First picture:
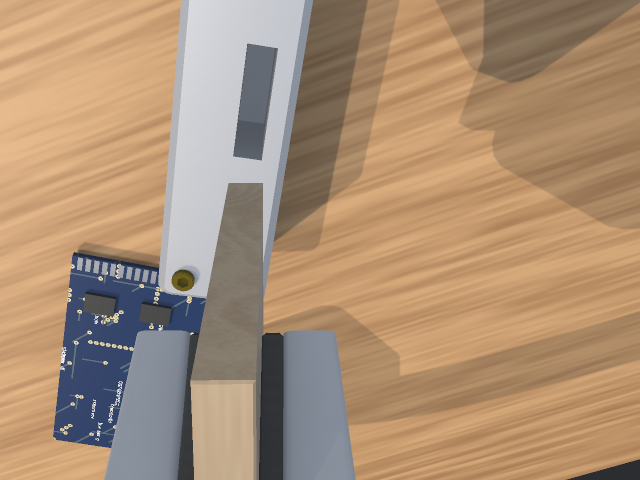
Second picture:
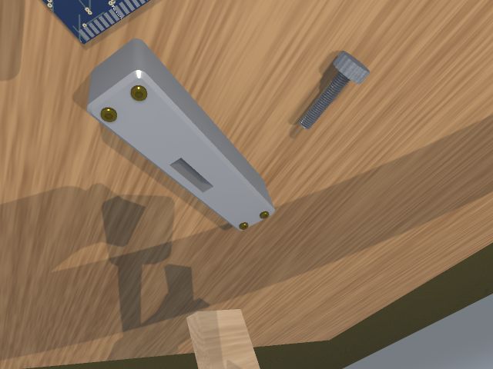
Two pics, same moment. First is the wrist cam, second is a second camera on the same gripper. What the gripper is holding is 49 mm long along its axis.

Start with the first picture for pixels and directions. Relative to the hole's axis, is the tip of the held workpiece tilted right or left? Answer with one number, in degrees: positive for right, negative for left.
0
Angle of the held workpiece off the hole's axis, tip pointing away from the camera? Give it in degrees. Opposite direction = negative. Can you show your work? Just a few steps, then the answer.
Tip at (246, 263)
30 mm back along its center line: (237, 380)
If it were straight, that would be at (232, 428)
The difference has a component of 44.9 px closer to the camera
At about 8.04 px/mm, that's 44.9 / 8.04 = 5.6 mm
Its tail end leans asin(5.6 / 30) = 11° that way, so its tip points farther from the camera
Answer: 11
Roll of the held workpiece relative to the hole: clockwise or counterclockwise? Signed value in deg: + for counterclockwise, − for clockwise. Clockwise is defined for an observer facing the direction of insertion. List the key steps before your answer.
Across its tip, its midline runs from (230, 263) to (263, 263)
Matched to the hole, that would run from (230, 260) to (263, 265)
So it's rolled about 8° counterclockwise
Answer: 8
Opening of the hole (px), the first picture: (254, 104)
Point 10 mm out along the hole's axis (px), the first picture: (252, 123)
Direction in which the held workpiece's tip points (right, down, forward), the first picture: [-0.06, -0.34, 0.94]
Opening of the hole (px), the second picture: (192, 176)
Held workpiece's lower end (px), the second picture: (215, 312)
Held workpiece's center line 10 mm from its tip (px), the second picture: (225, 347)
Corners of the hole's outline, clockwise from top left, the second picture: (169, 165), (181, 157), (213, 186), (203, 192)
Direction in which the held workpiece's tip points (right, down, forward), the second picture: [-0.33, -0.81, 0.49]
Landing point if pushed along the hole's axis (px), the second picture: (190, 177)
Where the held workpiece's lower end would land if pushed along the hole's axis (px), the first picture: (259, 105)
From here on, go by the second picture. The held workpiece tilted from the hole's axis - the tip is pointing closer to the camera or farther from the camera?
Closer
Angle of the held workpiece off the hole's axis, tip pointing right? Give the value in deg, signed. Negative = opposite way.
-6
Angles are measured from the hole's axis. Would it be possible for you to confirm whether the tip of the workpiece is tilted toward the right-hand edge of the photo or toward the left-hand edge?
It is tilted toward the left-hand edge.
